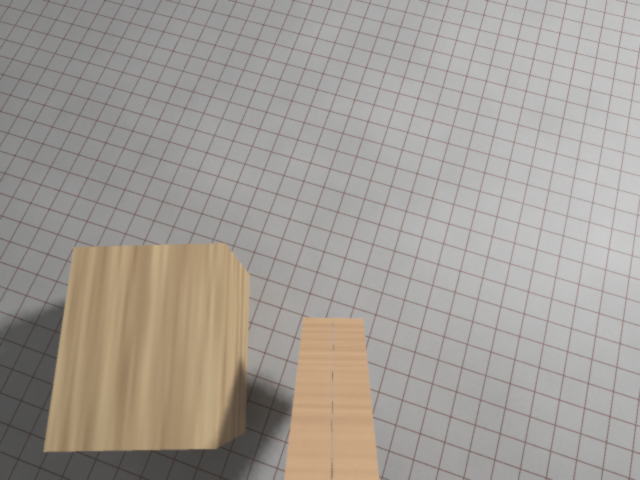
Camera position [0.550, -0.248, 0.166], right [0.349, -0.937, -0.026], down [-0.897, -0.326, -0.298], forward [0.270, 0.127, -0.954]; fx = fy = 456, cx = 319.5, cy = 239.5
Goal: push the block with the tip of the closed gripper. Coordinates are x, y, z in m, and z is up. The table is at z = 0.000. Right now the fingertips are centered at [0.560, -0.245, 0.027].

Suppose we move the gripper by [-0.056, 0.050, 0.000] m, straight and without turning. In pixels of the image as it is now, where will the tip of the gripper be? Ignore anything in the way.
[97, 472]

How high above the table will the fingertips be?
0.027 m

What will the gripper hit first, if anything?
The block

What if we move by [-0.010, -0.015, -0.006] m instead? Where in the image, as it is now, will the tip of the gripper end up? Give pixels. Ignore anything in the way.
[368, 393]

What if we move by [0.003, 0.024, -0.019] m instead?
[270, 314]

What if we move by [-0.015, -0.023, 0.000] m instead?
[390, 422]
